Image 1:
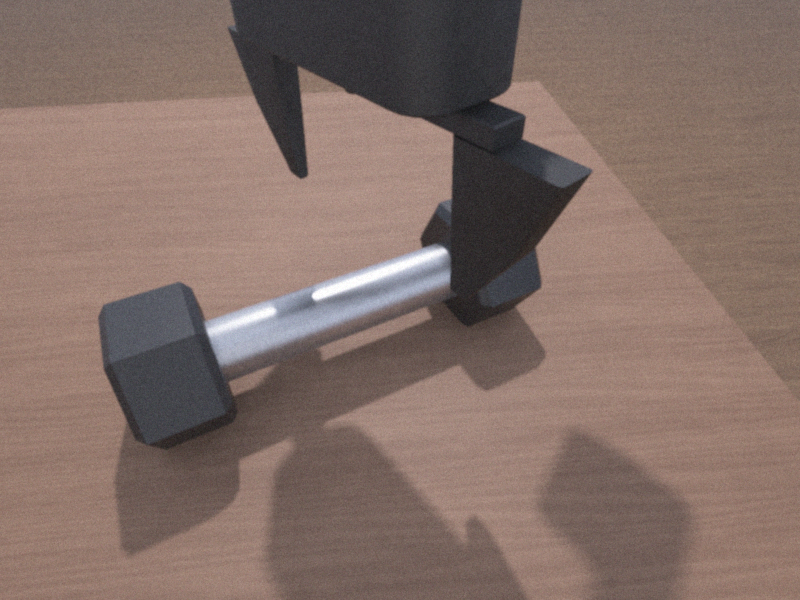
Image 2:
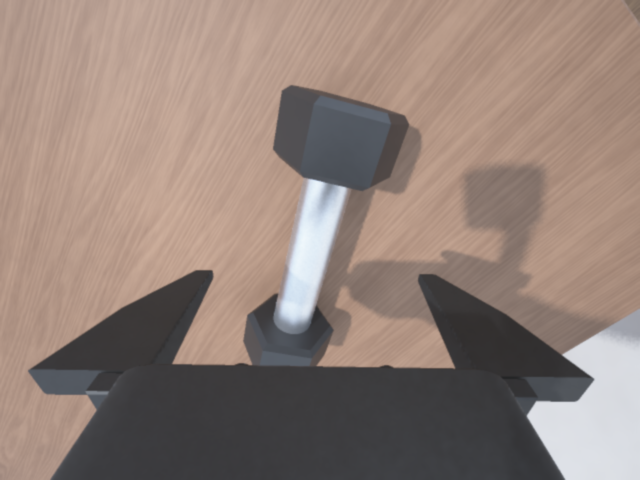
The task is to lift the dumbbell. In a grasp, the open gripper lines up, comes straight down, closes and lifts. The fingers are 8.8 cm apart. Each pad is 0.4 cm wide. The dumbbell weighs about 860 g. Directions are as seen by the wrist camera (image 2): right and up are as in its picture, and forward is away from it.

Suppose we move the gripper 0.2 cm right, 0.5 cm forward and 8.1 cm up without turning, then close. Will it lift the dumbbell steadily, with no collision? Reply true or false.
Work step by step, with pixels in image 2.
Open fingertips: (222, 90) and (419, 95)
Their height above the table: 1.7 cm
Way in: clear.
The fingers overlap it by 3.2 cm from their tips.
They meet a corner or a slope.
That's too steep for friction to hold.
Answer: false
